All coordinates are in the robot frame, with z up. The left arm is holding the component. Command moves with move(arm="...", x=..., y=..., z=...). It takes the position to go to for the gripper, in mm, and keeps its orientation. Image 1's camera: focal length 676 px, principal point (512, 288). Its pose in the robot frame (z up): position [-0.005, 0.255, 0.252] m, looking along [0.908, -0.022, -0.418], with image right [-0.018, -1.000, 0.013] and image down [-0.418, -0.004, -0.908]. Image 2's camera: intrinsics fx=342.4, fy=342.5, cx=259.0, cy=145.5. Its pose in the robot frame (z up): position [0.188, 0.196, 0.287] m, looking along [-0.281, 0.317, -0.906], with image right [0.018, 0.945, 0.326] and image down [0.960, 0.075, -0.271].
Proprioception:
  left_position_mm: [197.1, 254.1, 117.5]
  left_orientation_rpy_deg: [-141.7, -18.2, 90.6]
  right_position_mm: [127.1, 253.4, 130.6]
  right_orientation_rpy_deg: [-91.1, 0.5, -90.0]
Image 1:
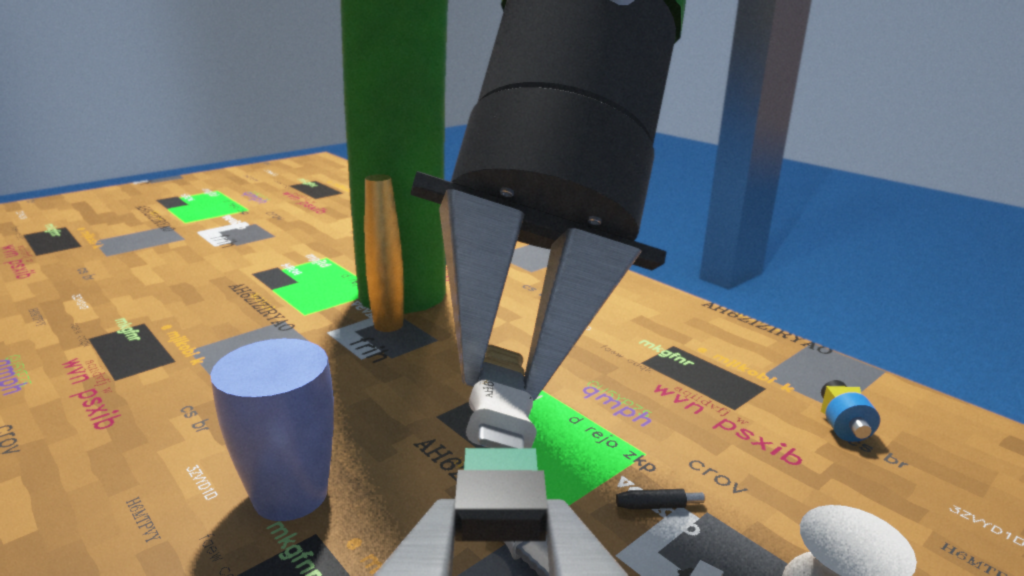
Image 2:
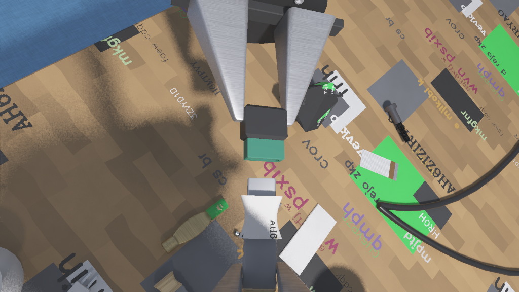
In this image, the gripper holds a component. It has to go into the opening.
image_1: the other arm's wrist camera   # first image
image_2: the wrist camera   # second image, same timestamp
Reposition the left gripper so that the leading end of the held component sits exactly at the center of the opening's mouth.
move(arm="left", x=188.3, y=254.4, z=120.4)

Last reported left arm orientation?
[-141.7, -18.2, 90.6]
